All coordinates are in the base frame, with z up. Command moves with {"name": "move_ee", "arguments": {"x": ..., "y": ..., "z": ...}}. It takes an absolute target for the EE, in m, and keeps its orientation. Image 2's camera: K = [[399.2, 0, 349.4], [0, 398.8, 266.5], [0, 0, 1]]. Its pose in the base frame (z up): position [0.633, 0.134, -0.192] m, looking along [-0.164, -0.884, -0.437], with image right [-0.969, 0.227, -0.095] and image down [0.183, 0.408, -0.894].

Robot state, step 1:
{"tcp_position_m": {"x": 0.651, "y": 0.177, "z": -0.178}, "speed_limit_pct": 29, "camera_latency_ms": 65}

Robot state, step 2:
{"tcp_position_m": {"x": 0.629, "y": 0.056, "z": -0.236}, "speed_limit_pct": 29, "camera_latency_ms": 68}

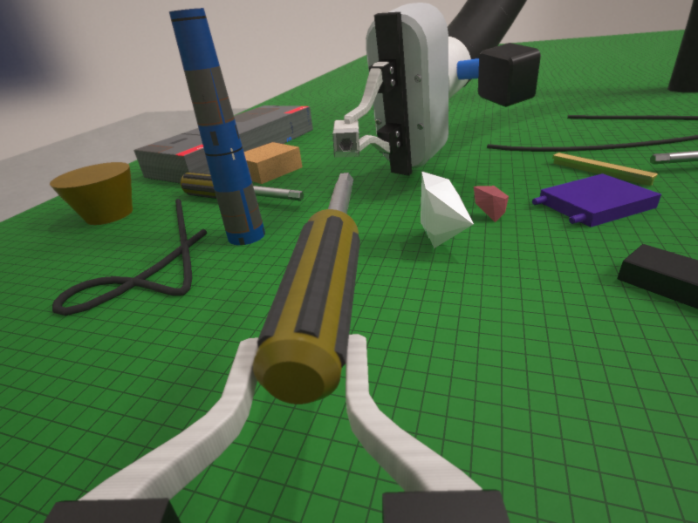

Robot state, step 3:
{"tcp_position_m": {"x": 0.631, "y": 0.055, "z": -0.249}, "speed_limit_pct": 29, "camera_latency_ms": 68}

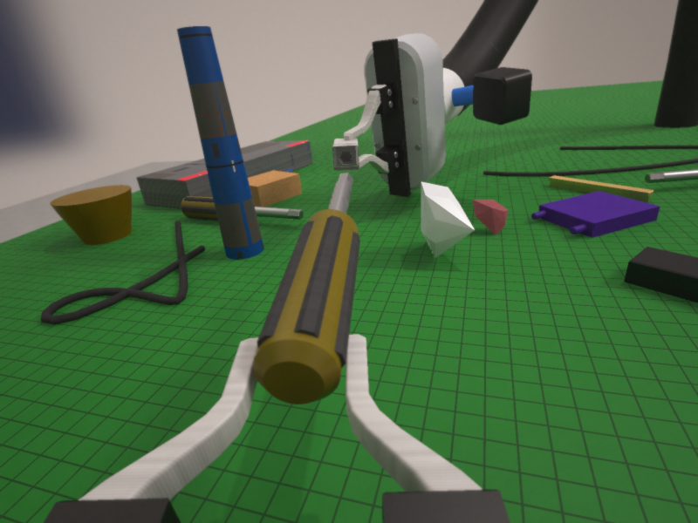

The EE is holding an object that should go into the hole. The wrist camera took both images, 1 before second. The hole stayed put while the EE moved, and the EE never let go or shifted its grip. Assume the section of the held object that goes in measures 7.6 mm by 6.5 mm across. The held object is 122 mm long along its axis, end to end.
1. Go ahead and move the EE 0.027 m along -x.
{"name": "move_ee", "arguments": {"x": 0.604, "y": 0.055, "z": -0.249}}
